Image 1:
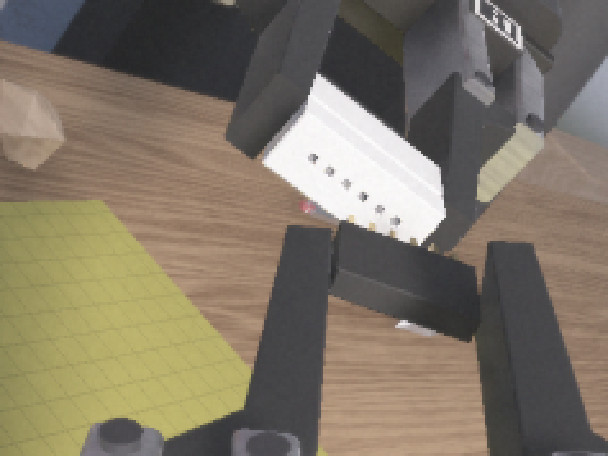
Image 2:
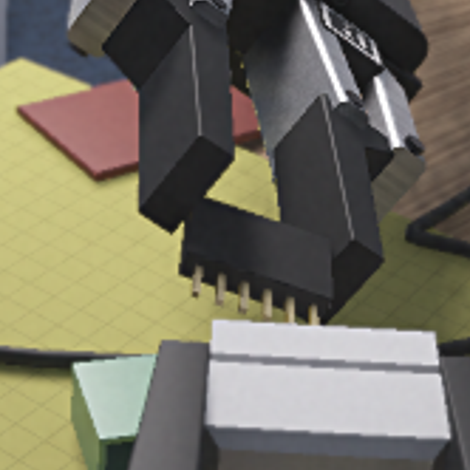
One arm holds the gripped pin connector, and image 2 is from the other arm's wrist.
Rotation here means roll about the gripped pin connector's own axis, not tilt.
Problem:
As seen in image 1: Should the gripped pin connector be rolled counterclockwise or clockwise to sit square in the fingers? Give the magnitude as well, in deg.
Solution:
Counterclockwise, 16°
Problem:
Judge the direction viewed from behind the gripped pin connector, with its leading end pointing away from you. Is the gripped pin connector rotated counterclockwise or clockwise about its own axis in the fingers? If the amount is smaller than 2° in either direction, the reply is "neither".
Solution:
Clockwise
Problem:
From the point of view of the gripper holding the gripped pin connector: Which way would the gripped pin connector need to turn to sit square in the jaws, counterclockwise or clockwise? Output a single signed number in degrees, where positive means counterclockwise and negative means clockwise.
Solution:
16
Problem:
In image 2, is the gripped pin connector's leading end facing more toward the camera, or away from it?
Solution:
Toward
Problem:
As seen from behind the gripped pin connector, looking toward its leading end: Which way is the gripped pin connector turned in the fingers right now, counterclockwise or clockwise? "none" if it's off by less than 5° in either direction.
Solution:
Clockwise
